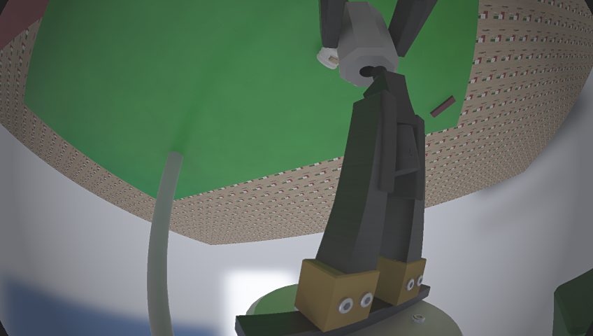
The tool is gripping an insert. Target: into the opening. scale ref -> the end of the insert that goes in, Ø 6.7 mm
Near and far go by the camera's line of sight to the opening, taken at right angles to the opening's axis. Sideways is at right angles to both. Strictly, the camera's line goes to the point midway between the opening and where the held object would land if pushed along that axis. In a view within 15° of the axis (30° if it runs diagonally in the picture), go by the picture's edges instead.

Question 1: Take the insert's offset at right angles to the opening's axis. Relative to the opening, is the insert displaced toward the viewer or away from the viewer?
Toward the viewer

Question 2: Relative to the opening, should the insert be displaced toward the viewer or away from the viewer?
Away from the viewer

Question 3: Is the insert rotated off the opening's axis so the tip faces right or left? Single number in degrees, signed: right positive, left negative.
-3

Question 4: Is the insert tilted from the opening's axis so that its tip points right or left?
left

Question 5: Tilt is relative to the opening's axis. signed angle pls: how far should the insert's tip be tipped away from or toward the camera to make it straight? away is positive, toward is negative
+4°

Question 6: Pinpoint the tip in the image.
(378, 70)

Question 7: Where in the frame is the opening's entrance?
(368, 71)

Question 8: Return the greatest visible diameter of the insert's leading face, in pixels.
16 px

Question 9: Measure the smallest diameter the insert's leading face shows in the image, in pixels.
9 px

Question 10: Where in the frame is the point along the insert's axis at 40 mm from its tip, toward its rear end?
(400, 165)

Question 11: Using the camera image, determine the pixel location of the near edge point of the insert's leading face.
(377, 65)

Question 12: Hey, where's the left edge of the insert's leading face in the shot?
(371, 72)

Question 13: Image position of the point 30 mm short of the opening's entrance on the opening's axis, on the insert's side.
(378, 134)

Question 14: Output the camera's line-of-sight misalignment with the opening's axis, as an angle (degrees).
51°

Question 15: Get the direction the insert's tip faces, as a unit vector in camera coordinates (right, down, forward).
[-0.05, -0.98, 0.21]

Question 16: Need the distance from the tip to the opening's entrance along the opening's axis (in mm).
2.8 mm

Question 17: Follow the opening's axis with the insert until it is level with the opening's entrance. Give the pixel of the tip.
(377, 65)

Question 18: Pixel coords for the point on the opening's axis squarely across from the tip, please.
(369, 76)
